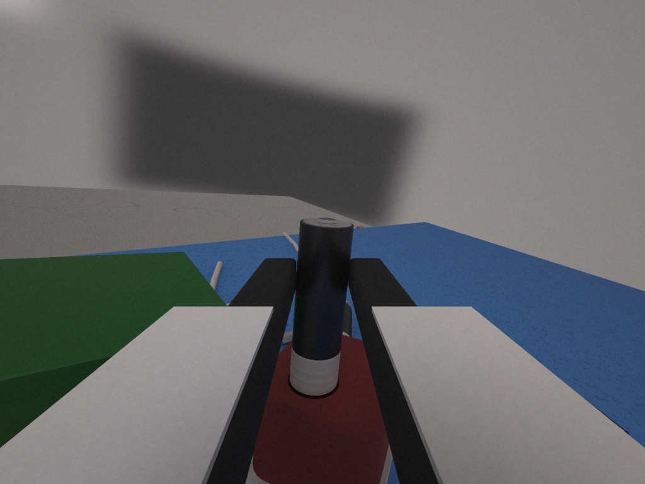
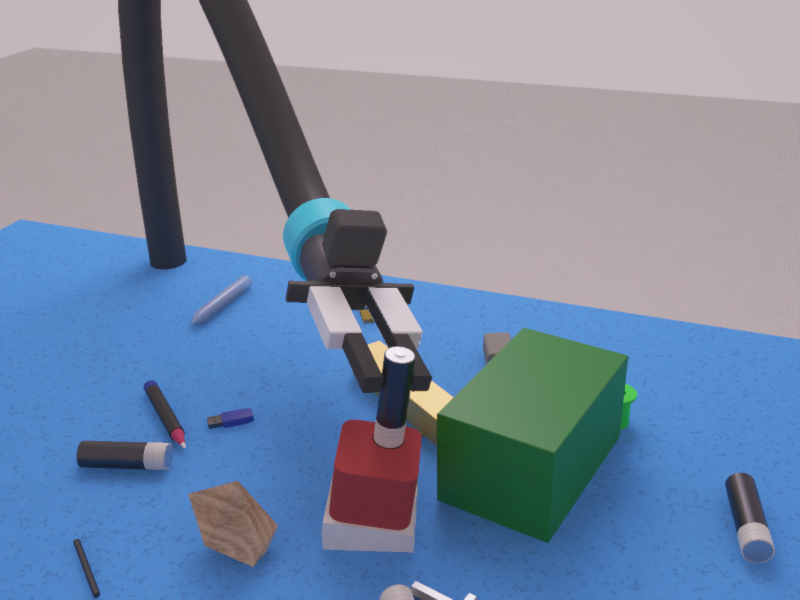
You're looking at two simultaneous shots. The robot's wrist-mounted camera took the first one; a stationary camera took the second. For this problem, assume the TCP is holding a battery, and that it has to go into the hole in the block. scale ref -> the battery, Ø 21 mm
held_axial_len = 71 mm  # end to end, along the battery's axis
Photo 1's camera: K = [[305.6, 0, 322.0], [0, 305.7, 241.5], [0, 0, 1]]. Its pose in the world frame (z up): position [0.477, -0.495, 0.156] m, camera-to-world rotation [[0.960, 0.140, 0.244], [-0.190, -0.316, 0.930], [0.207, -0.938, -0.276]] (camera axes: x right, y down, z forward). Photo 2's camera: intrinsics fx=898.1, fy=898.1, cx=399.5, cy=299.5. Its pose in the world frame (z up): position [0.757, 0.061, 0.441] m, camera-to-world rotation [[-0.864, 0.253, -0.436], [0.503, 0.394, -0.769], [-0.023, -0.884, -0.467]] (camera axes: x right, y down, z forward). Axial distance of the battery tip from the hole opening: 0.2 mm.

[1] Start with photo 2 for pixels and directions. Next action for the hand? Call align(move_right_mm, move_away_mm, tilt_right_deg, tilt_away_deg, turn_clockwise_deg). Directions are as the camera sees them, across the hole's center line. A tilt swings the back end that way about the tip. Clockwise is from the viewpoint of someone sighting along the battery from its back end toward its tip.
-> align(-0.1, 0.3, 0, 0, 0)
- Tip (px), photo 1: (313, 379)
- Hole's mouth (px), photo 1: (313, 380)
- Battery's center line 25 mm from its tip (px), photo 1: (318, 327)
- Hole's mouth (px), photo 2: (388, 439)
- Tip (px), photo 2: (388, 439)
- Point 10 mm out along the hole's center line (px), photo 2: (389, 427)
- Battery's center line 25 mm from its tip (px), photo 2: (392, 409)
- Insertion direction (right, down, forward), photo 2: [-0.12, 0.87, 0.47]
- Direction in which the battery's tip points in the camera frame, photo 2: [-0.12, 0.87, 0.48]
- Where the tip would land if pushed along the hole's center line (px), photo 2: (388, 439)
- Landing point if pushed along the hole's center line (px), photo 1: (313, 379)
